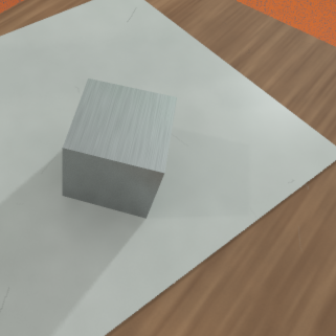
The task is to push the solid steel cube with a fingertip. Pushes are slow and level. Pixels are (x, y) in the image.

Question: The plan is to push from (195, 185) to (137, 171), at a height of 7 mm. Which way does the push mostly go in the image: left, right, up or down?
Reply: left

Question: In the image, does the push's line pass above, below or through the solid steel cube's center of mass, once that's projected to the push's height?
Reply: Through it

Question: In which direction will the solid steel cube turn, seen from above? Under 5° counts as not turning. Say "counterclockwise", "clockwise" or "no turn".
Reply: no turn
